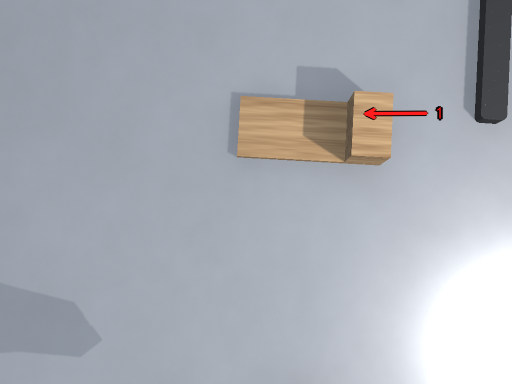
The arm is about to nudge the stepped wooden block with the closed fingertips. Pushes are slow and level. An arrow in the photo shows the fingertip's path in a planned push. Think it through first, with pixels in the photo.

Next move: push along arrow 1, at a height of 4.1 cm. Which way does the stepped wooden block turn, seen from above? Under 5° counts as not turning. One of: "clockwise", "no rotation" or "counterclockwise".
Center of mass: (341, 129)
Path: (425, 113) to (366, 113)
Looking along the push, its line passes 0.9 cm right of the center of mass.
Pushing on the right turns it counterclockwise.
Answer: counterclockwise
